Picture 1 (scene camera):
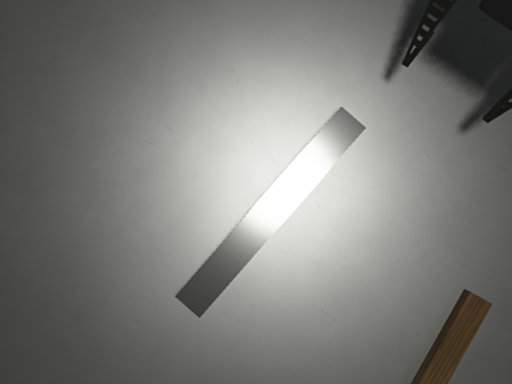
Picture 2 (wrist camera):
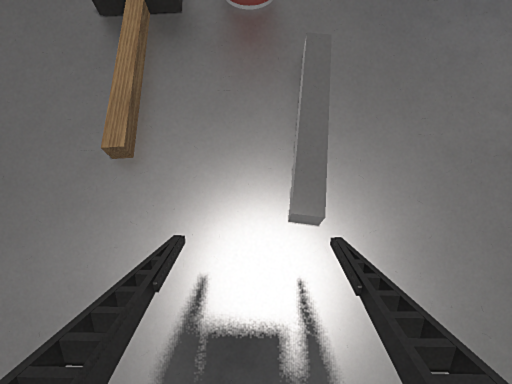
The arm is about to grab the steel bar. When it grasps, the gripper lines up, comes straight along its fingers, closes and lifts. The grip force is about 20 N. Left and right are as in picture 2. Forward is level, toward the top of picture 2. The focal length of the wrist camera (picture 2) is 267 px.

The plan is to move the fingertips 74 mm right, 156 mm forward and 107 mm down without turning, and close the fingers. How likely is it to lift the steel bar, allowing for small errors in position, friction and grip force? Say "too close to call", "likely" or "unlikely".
likely

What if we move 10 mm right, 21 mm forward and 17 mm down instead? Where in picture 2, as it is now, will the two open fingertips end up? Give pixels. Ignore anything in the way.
[213, 208] and [335, 209]

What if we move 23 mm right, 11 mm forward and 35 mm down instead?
[239, 233] and [351, 234]

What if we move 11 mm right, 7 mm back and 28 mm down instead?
[215, 261] and [337, 263]

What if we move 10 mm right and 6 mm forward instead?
[206, 226] and [348, 228]

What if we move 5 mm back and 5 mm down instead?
[187, 251] and [328, 253]

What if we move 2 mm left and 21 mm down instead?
[190, 247] and [316, 248]

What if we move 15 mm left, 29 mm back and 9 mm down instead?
[152, 305] and [299, 307]

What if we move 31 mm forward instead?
[191, 180] and [323, 181]
